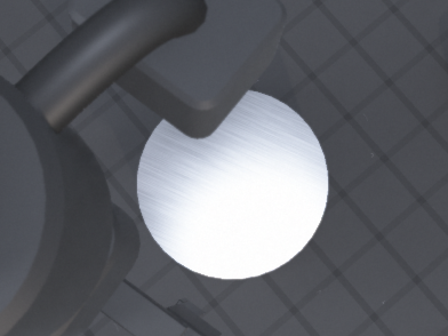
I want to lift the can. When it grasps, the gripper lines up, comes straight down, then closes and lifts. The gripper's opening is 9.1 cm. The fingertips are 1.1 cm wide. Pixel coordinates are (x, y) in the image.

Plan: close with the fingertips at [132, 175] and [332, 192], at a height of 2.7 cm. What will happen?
It's held firmly, and lifts cleanly.
